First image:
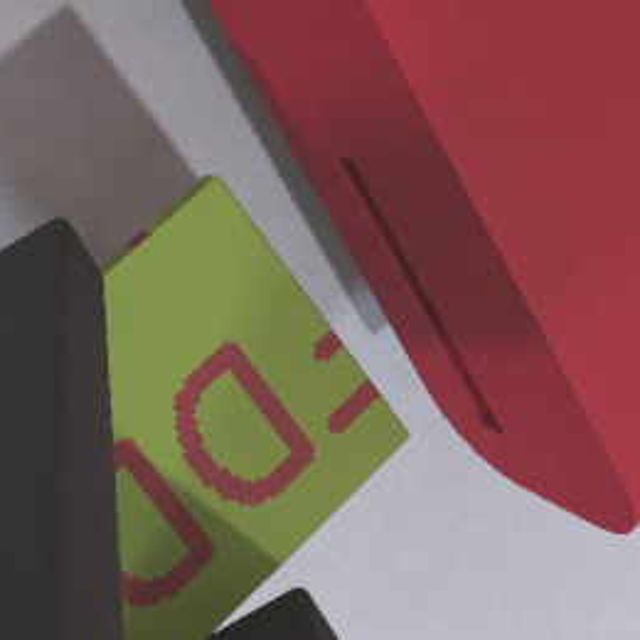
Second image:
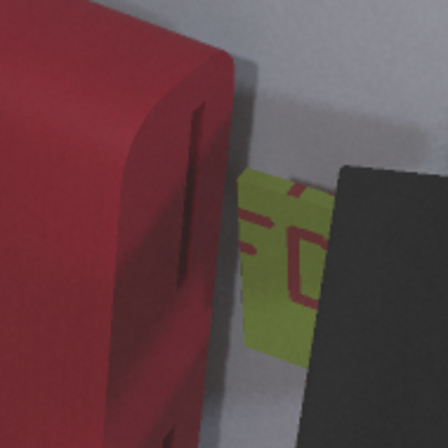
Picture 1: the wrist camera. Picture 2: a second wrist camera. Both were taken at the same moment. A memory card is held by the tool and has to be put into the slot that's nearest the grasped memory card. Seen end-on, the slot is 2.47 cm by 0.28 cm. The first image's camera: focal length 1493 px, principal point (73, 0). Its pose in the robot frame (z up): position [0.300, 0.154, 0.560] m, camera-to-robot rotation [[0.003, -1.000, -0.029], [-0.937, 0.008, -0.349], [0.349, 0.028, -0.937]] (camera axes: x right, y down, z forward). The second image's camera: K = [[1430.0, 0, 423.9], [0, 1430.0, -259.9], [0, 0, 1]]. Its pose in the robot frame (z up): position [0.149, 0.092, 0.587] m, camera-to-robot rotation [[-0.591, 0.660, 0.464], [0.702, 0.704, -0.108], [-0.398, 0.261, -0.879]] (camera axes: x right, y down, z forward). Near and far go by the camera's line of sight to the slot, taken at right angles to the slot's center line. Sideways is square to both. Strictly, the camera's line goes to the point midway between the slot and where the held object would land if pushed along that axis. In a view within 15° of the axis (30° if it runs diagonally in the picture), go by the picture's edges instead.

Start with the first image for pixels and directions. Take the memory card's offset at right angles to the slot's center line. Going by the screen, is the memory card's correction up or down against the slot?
The correction is down on the screen.

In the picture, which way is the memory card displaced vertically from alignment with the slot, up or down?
Up

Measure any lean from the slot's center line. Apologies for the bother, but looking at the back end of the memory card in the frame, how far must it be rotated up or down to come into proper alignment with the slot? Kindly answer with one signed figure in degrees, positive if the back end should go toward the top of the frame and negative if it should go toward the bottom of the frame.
+4°

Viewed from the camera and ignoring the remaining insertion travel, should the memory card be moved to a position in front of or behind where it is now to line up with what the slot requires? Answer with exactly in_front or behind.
behind

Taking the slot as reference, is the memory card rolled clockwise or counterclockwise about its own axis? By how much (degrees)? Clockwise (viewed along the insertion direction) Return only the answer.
Counterclockwise, 5 degrees

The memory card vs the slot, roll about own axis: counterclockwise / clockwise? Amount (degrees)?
Counterclockwise, 5 degrees

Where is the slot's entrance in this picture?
(419, 296)

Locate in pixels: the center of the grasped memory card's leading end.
(310, 304)

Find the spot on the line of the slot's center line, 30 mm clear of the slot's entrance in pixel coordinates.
(93, 560)

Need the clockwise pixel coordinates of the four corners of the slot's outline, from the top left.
(332, 155), (352, 160), (504, 435), (481, 423)

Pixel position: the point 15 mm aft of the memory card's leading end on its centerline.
(154, 450)

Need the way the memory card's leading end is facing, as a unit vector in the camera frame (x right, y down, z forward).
[0.75, -0.61, 0.26]

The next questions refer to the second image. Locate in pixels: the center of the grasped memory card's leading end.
(244, 258)

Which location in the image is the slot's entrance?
(190, 198)

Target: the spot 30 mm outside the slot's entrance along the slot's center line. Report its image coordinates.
(429, 298)

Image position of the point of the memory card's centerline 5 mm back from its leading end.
(283, 271)

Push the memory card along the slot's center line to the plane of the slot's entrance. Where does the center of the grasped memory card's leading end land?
(187, 233)

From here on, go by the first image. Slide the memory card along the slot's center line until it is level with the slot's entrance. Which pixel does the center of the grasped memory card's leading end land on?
(389, 242)
